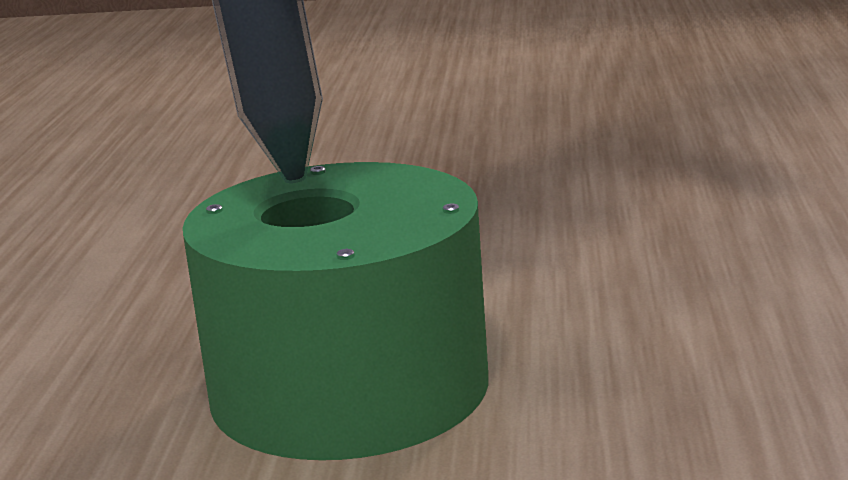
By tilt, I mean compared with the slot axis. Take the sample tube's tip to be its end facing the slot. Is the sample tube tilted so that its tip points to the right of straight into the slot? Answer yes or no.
yes
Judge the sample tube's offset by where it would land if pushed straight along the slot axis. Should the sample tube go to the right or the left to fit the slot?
It should go to the right.
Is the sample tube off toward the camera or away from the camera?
away from the camera
